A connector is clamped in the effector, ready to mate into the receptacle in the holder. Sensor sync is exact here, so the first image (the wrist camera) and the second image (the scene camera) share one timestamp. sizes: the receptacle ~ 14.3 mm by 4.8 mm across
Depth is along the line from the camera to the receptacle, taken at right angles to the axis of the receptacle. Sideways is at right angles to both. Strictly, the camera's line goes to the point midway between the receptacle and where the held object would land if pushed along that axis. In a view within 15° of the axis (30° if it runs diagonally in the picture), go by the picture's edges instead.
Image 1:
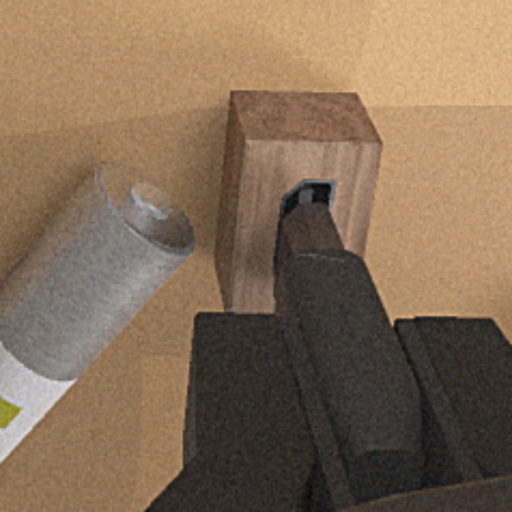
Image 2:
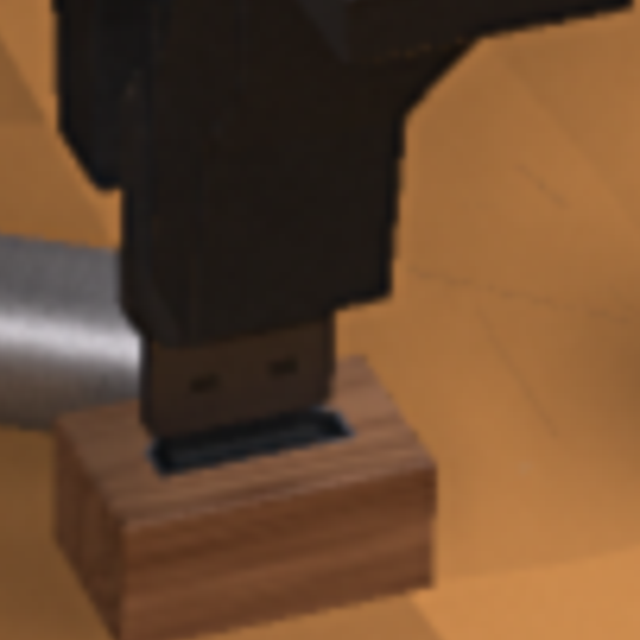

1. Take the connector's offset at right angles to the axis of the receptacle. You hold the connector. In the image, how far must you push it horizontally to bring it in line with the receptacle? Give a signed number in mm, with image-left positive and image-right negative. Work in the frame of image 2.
-1.0 mm
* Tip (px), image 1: [297, 255]
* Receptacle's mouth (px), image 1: [302, 237]
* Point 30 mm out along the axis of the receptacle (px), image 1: [373, 447]
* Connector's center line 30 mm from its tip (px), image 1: [372, 476]
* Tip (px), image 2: [231, 406]
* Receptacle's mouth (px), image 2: [245, 436]
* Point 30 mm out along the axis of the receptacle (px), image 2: [253, 87]
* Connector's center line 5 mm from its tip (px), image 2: [232, 349]
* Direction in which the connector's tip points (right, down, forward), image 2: [0.00, 0.87, 0.50]
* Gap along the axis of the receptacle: 2.2 mm
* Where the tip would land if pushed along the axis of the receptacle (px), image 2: [231, 431]
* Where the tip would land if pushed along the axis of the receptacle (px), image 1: [293, 243]
